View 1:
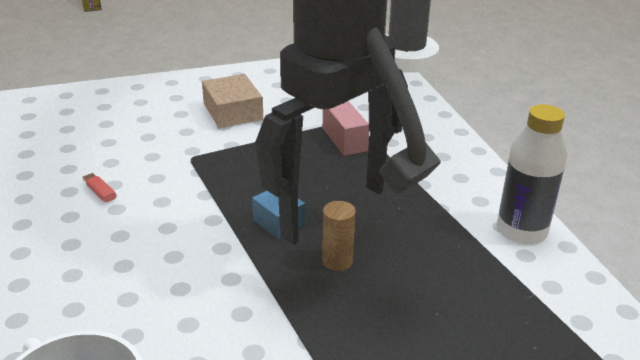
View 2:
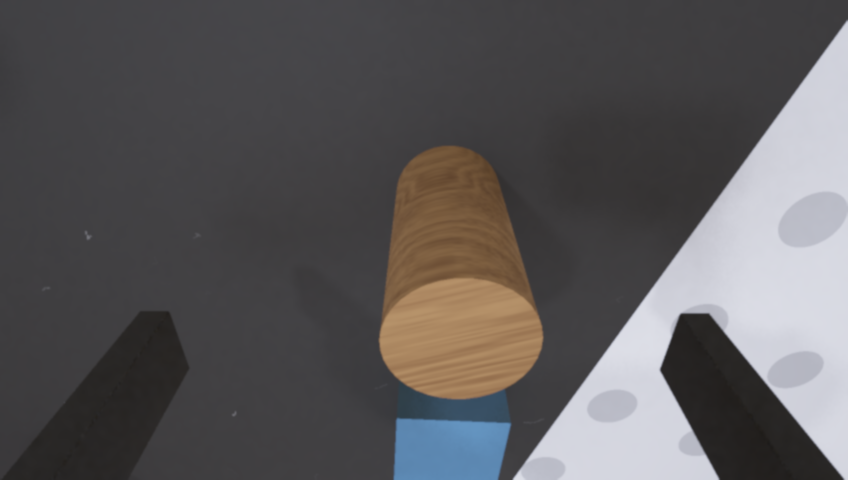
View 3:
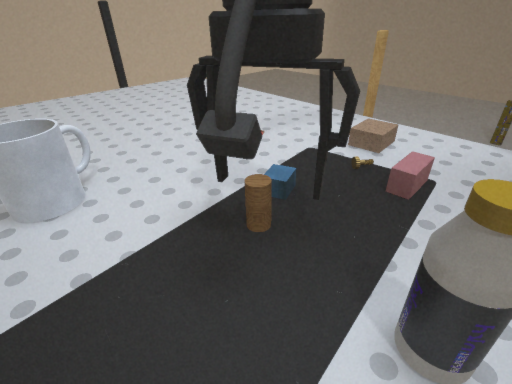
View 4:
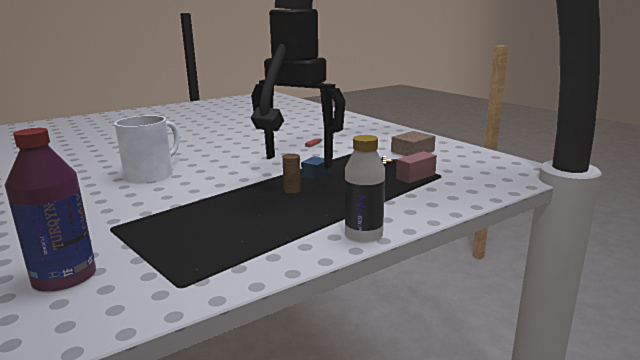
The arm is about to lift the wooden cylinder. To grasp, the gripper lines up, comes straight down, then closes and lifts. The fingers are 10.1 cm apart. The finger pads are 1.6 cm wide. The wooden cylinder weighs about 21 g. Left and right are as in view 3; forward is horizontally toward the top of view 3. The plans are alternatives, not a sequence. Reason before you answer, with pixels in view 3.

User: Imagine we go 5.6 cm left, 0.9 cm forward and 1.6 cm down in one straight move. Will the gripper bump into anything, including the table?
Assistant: Path of the gripper's tip: (267, 186) to (217, 195)
Height above the table: 4.4 cm to 2.8 cm
After 4.6 cm, a finger hits the wooden cylinder at (270, 187).
Answer: Yes

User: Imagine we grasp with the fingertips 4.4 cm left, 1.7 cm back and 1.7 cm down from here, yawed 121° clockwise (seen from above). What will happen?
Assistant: Open fingertips: (182, 228) and (263, 193)
Their height above the table: 2.7 cm
Way in: clear.
The fingers overlap it by 3.0 cm from their tips.
They only catch its edge, so the first finger pushes it aside.
Answer: A finger catches its edge, and pushes it aside.

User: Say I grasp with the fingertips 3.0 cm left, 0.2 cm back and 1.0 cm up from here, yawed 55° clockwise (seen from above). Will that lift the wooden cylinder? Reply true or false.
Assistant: Open fingertips: (231, 159) and (249, 206)
Their height above the table: 5.4 cm
Way in: clear.
The fingers overlap it by 0.3 cm from their tips.
They only catch its edge, so the first finger pushes it aside.
Answer: false

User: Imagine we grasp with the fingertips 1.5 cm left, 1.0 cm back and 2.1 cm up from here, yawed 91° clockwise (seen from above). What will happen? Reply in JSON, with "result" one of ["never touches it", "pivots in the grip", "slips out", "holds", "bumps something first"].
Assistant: Open fingertips: (231, 199) and (270, 154)
Their height above the table: 6.5 cm
Way in: clear.
Between the pads: nothing. They close 0.8 cm short of it.
Answer: {"result": "never touches it"}

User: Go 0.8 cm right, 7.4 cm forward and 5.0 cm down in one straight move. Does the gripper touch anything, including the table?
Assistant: Path of the gripper's tip: (267, 186) to (271, 190)
Height above the table: 4.4 cm to -0.6 cm
After 7.9 cm, a finger hits the table at (234, 186).
Answer: Yes.

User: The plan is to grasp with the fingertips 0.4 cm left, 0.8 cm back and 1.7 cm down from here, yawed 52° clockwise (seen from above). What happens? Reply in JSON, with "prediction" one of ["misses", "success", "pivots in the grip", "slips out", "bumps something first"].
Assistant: Open fingertips: (251, 182) and (280, 232)
Their height above the table: 2.7 cm
Way in: clear.
The fingers overlap it by 3.0 cm from their tips.
Width at the pads: 2.7 cm
Once gripped, the pads press on it head-on.
Weight: about 21 g
Center of mass: (258, 203), 0.7 cm horizontally from the middle of where it's gripped
The pads can hold that.
Answer: {"prediction": "success"}
